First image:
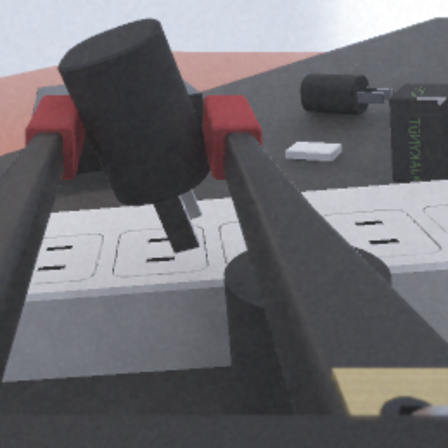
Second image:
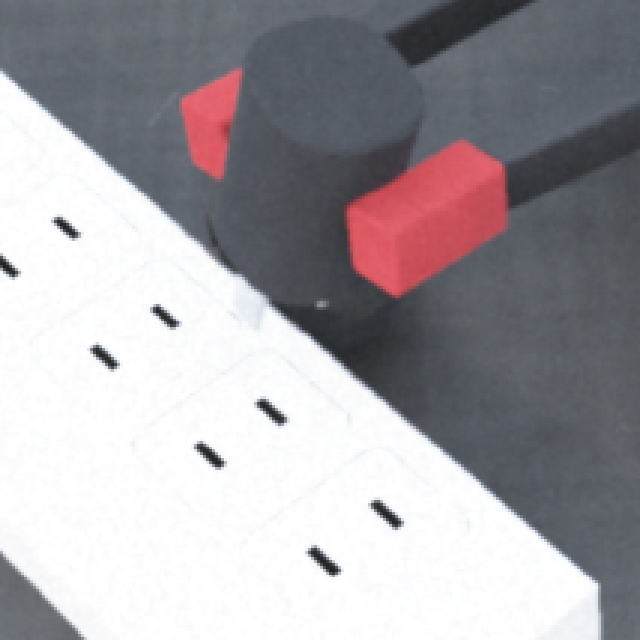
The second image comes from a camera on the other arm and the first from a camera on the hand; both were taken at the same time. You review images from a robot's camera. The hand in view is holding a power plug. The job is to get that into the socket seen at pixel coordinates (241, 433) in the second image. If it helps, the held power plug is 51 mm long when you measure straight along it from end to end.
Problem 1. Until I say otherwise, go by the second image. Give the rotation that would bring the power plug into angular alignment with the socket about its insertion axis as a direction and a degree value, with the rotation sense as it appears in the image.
anticlockwise 7 deg
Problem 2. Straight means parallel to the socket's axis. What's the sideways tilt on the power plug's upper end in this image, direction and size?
Right, 16°
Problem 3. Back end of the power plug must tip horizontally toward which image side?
Left
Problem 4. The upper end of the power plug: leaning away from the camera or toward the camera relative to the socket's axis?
Toward
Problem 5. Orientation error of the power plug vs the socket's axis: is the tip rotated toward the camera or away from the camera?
Away
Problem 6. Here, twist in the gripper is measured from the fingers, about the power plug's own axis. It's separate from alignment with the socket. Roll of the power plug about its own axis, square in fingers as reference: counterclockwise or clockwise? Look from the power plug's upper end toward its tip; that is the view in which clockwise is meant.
Clockwise
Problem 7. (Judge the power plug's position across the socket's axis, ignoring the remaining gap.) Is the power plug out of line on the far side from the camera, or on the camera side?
On the far side from the camera, 15 mm.
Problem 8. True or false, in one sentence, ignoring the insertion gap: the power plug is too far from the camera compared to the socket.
True, it is too far from the camera.
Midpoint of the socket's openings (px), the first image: [160, 249]
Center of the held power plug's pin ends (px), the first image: [189, 233]
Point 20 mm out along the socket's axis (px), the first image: [153, 178]
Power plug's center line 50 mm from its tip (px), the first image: [110, 47]
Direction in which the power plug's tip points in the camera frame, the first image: [0.36, 0.88, 0.31]
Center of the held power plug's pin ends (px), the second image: [279, 305]
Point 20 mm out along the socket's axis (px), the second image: [217, 351]
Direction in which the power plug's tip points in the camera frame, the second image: [-0.28, 0.42, 0.86]
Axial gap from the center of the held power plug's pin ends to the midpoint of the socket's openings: 11 mm
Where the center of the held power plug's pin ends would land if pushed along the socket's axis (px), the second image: [290, 349]
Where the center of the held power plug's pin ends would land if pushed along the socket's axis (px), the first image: [193, 275]
